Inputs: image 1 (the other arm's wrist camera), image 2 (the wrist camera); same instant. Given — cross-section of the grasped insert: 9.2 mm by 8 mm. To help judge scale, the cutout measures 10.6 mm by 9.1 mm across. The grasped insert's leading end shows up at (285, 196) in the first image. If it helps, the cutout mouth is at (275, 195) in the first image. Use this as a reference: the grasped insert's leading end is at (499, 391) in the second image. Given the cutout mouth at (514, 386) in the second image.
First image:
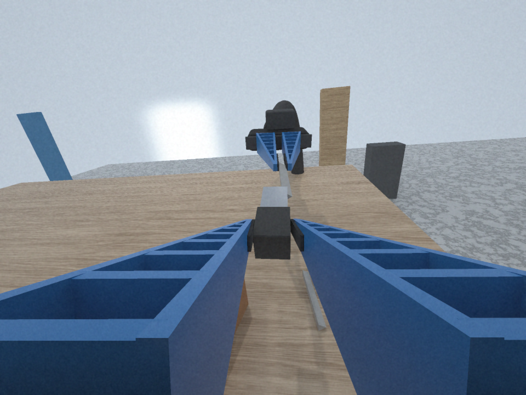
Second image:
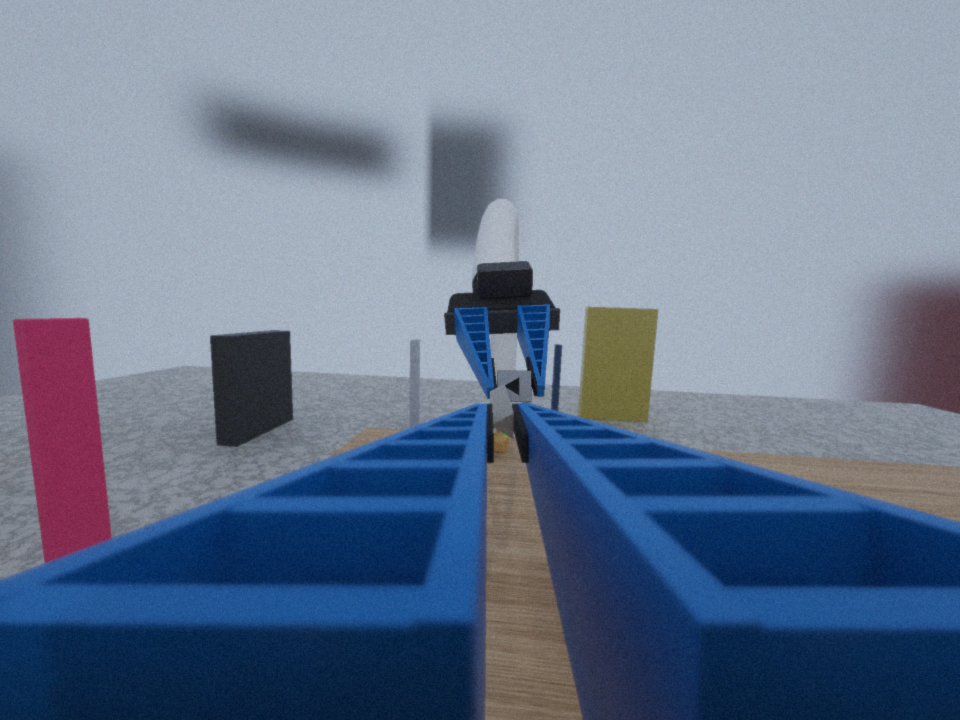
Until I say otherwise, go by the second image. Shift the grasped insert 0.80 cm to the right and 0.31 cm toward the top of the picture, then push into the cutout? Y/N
No. Tilt the grasped insert's tail end 4 degrees to the left and 8 degrees toward the top of the picture, pivoting on its tip. Then make that move, and push it straight in.
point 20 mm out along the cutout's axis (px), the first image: (276, 182)
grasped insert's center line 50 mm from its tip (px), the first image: (282, 174)
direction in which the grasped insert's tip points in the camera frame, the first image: [-0.03, 0.45, -0.89]
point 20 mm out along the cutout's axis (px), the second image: (514, 386)
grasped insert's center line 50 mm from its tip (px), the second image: (502, 409)
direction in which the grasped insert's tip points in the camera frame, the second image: [0.02, -0.07, 1.00]
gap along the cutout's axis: 0.29 cm
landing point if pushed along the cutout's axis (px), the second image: (499, 391)
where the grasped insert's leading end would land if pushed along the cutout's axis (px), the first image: (285, 198)
